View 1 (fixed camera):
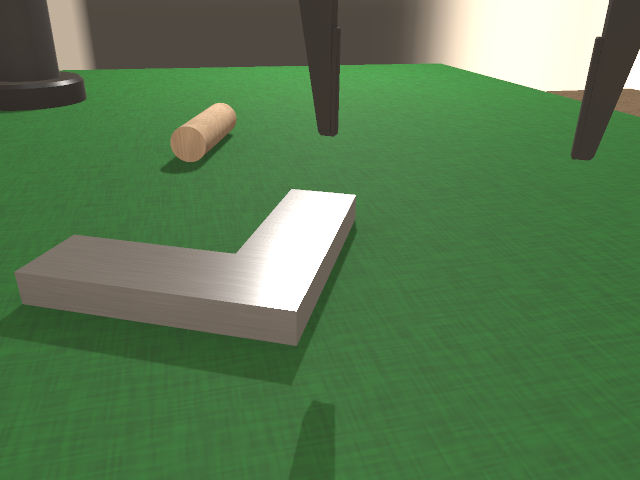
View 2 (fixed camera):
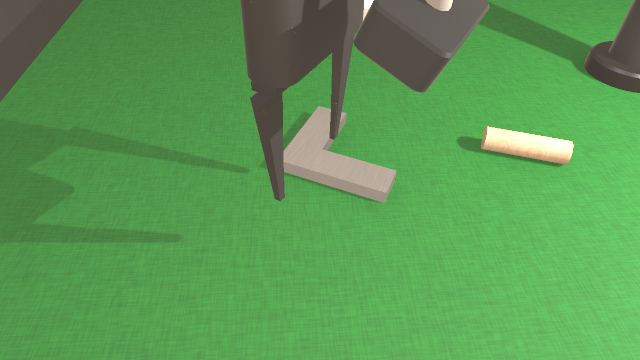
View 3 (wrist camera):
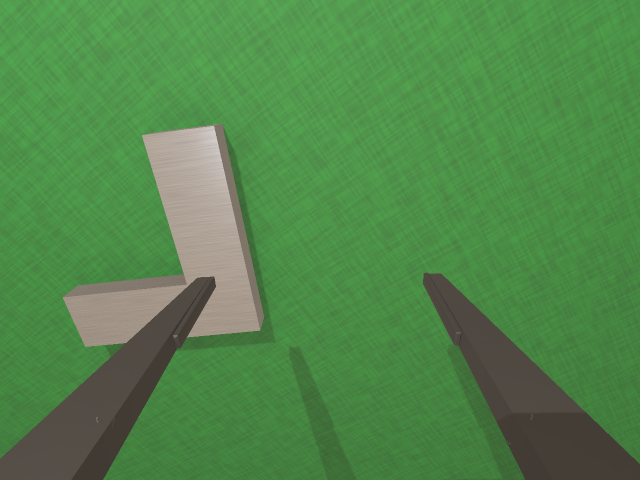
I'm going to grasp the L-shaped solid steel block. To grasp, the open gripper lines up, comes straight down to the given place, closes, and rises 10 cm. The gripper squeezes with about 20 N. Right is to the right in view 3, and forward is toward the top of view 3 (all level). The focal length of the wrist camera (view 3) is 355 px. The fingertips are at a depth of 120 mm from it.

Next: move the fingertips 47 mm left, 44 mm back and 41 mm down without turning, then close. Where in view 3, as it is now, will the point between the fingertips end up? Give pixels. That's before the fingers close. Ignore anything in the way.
(225, 317)

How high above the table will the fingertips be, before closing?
8 mm

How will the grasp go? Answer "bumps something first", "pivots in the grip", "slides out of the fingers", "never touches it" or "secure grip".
bumps something first
